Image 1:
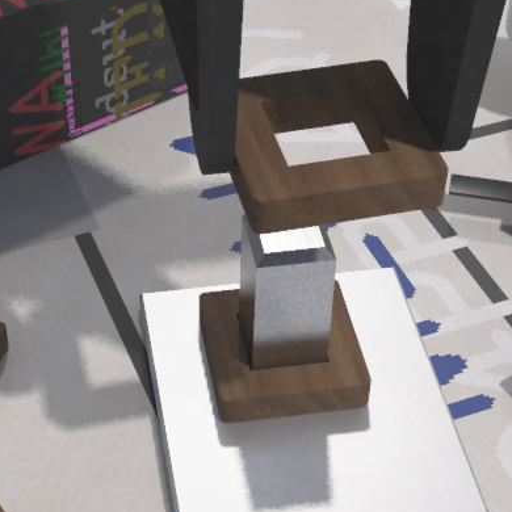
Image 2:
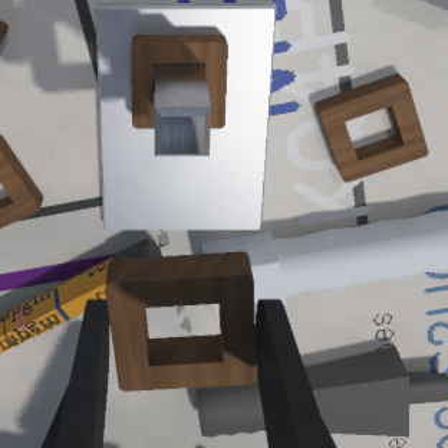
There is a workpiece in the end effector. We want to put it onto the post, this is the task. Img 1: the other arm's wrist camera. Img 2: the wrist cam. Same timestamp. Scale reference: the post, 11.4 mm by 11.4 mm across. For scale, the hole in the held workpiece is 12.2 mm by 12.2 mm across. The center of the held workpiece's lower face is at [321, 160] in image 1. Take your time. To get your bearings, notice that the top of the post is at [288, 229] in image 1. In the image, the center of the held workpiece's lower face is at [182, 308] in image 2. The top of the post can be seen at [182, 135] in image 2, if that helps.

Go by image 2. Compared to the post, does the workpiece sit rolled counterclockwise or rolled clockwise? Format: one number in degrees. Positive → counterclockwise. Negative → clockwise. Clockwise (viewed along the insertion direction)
4
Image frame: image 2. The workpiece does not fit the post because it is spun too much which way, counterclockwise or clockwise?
counterclockwise
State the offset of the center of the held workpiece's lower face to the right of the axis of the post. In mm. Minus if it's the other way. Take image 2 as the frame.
-2
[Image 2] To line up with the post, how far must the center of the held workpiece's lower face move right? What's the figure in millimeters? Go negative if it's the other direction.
2
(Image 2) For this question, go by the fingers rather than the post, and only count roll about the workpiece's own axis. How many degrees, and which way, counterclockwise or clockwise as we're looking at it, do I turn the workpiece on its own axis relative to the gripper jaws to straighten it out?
4 degrees clockwise
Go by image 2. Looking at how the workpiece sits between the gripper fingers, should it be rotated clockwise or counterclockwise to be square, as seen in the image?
Clockwise
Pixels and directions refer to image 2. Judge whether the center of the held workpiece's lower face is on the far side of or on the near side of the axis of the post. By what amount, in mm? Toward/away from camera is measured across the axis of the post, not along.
far side, 17 mm
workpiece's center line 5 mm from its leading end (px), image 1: [323, 127]
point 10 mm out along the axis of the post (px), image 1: [292, 175]
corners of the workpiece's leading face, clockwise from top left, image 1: [206, 116], [380, 91], [445, 207], [253, 237]
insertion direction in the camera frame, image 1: [0.00, 0.76, 0.65]
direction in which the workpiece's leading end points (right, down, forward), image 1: [0.00, 0.75, 0.66]
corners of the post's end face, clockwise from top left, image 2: [161, 116], [204, 116], [203, 153], [161, 153]
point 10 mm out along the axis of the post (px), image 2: [184, 163]
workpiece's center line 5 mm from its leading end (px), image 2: [183, 334]
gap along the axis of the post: 26 mm
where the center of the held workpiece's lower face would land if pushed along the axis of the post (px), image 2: [177, 206]
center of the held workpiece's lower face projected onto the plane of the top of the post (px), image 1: [308, 315]
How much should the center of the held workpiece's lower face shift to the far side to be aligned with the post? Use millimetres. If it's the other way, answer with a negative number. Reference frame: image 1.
17
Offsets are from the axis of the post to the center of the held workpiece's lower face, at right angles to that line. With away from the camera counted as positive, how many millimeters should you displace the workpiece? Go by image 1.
17 mm
